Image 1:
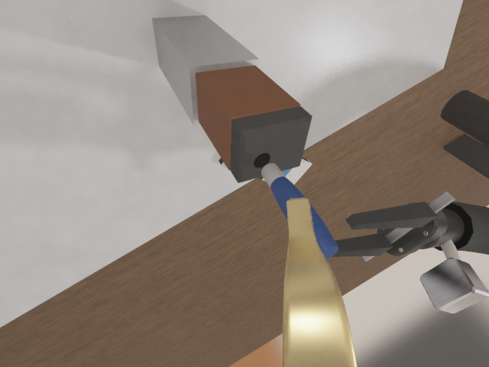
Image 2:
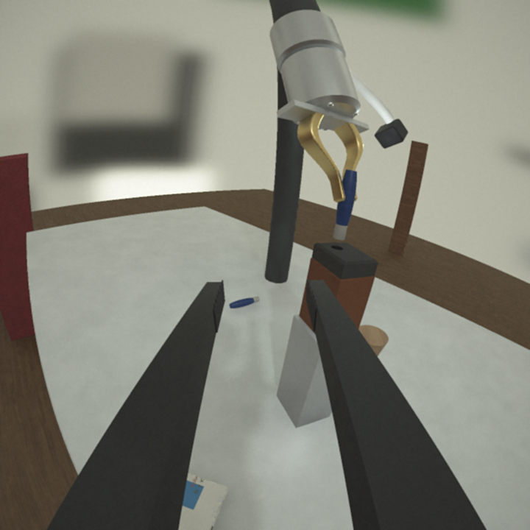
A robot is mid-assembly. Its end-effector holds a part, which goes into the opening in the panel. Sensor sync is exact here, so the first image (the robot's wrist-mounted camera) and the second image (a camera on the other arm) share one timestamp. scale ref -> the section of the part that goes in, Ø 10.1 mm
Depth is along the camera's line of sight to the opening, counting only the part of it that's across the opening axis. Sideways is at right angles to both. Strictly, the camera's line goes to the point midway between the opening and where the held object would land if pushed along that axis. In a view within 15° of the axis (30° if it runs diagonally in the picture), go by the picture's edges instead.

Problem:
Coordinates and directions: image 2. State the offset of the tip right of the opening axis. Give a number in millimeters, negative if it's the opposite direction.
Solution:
-0.2

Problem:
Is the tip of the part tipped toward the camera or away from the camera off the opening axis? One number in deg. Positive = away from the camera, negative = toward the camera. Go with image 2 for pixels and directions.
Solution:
-3.2

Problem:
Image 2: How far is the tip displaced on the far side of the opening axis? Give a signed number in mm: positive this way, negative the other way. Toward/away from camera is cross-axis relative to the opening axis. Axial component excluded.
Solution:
-0.1
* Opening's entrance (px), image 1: (262, 161)
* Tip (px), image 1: (269, 170)
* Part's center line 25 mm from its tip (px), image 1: (290, 200)
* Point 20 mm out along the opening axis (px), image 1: (279, 183)
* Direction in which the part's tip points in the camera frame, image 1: [-0.38, -0.64, 0.67]
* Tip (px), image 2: (338, 238)
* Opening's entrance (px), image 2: (337, 247)
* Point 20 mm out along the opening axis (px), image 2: (341, 225)
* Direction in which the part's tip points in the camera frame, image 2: [-0.13, 0.93, 0.34]
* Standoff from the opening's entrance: 8.2 mm
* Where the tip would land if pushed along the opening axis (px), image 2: (336, 247)
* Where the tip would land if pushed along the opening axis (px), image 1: (262, 161)
